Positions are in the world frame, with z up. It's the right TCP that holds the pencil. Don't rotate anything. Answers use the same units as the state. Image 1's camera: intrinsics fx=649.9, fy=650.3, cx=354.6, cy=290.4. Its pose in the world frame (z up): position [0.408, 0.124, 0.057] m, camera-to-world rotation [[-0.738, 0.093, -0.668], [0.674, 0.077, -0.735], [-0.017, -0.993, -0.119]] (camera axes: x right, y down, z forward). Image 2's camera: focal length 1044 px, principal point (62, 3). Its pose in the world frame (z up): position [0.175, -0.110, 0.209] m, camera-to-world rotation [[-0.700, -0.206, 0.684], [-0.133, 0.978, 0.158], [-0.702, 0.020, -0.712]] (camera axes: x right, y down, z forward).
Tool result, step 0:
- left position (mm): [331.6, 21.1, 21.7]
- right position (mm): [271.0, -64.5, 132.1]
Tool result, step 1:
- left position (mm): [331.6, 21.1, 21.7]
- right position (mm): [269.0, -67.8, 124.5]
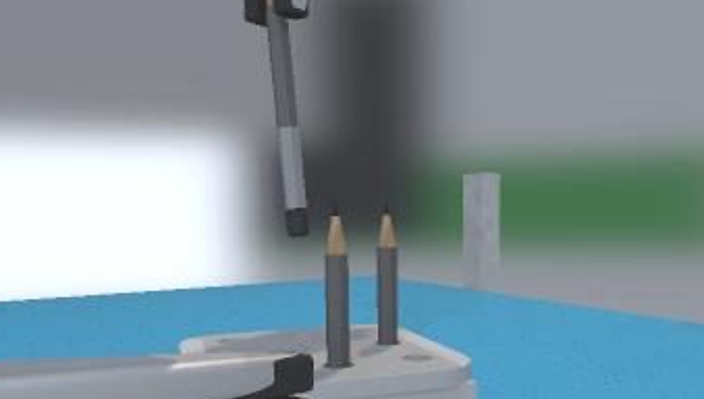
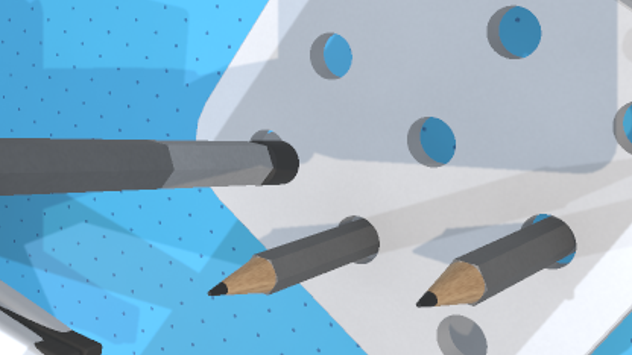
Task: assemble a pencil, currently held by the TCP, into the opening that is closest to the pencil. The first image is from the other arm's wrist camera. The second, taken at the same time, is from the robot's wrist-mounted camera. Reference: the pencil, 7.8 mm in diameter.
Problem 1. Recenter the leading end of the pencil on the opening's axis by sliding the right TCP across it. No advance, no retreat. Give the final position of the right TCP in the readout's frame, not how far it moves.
[260.9, -69.2, 124.5]
